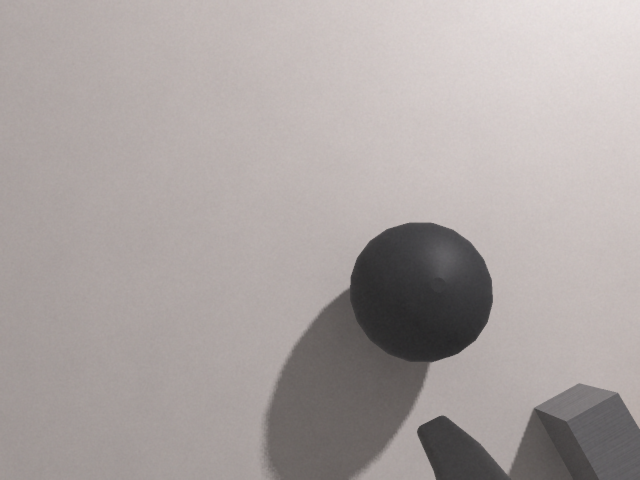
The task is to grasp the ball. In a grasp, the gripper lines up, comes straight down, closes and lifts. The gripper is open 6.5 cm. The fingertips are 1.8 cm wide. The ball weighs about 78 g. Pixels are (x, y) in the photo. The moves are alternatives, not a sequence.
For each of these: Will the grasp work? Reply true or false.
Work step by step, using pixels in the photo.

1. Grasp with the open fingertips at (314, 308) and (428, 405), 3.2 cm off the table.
Way in: clear.
The fingers overlap it by 1.4 cm from their tips.
They only catch its edge, so the first finger pushes it aside.
Answer: false

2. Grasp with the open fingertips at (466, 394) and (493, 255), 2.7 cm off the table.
Way in: clear.
The fingers overlap it by 2.6 cm from their tips.
They meet a corner or a slope.
That's too steep for friction to hold.
Answer: false
